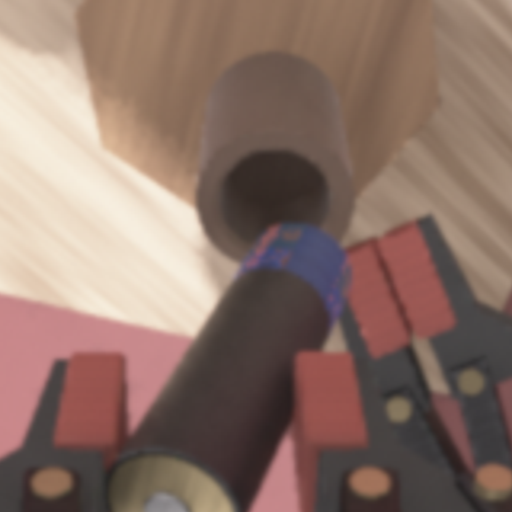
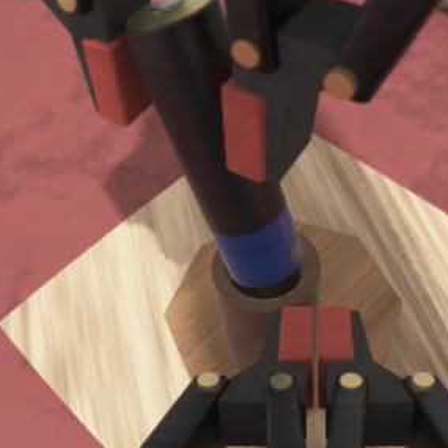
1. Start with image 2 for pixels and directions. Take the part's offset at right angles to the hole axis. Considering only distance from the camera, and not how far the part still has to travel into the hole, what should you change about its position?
Move it farther from the camera

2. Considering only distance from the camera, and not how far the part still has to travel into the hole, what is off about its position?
It is too close to the camera

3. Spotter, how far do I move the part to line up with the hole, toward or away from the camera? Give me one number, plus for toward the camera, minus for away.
-8 mm

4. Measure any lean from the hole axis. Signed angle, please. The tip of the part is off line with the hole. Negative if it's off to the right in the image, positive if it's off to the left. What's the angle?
-12.1°

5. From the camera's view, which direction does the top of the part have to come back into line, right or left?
Right

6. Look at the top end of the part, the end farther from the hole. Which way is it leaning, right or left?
Left

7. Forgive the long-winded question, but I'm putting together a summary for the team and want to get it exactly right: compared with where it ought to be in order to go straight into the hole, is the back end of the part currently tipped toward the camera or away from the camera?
Away
